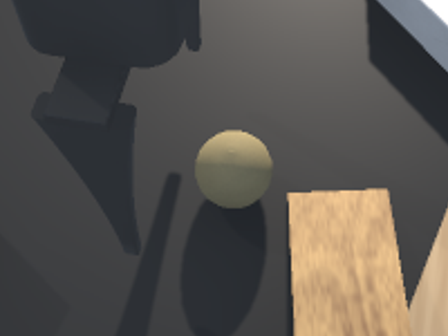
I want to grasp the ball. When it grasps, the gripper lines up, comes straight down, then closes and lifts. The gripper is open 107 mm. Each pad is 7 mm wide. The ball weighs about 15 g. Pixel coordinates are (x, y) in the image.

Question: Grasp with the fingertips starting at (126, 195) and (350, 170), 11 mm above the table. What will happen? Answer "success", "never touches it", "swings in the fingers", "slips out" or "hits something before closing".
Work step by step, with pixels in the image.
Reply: Way in: clear.
The fingers overlap it by 25 mm from their tips.
Width at the pads: 35 mm
Once gripped, the pads press on it head-on.
Weight: about 15 g
Center of mass: (233, 169), 3 mm horizontally from the middle of where it's gripped
The pads can hold that.
Answer: success
